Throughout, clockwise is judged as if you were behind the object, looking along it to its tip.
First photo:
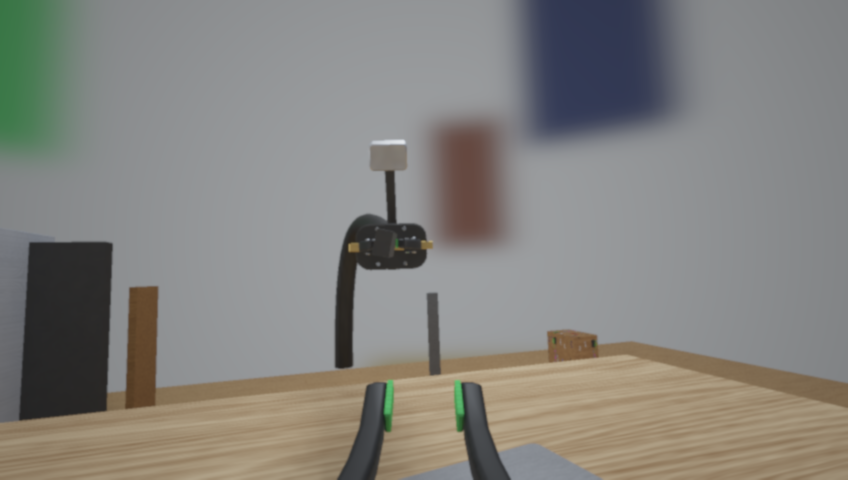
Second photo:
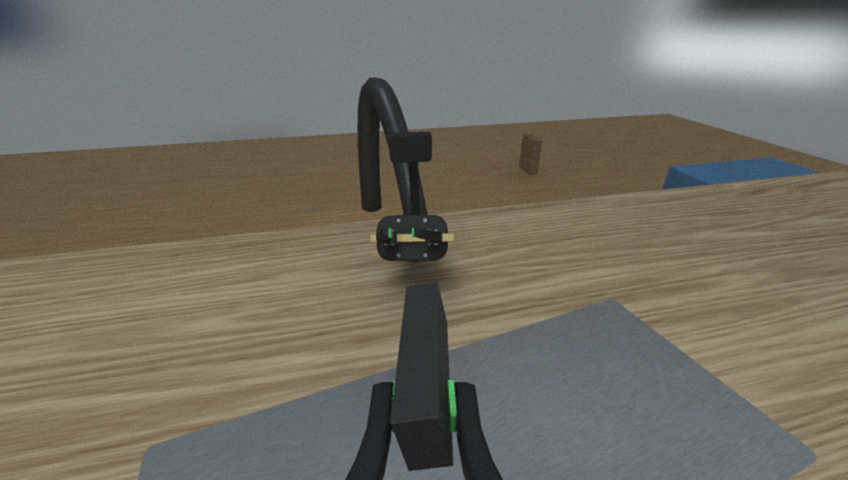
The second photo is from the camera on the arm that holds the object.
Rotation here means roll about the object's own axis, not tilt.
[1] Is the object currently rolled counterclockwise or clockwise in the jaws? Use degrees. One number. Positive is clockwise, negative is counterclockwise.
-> -12

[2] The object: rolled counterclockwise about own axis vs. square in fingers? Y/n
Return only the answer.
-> Yes
